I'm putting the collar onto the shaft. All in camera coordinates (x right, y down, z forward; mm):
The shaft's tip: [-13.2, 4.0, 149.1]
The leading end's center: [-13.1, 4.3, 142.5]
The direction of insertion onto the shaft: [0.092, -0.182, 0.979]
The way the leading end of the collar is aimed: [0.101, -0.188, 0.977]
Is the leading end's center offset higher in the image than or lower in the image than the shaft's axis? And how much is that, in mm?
higher, 0.9 mm

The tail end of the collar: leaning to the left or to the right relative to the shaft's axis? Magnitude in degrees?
left, 0.6 degrees

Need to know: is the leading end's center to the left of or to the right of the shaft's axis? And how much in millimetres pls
right, 0.6 mm
